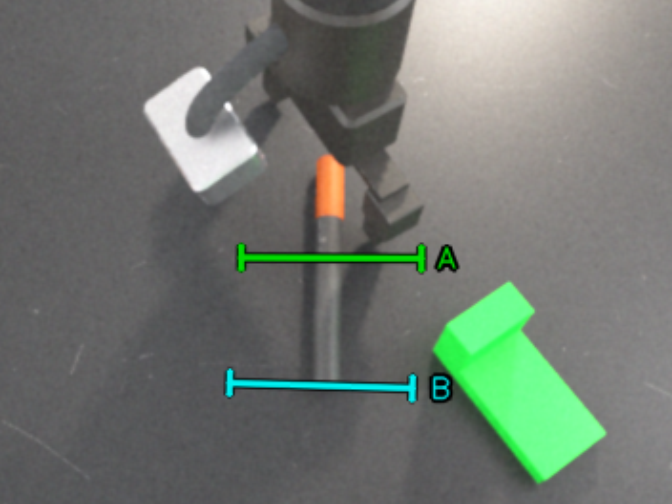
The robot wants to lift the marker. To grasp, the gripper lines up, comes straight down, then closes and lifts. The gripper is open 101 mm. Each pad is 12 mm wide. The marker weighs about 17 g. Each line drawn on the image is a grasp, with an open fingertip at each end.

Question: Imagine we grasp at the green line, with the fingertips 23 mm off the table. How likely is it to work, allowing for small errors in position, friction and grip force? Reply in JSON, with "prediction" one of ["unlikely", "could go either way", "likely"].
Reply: {"prediction": "unlikely"}
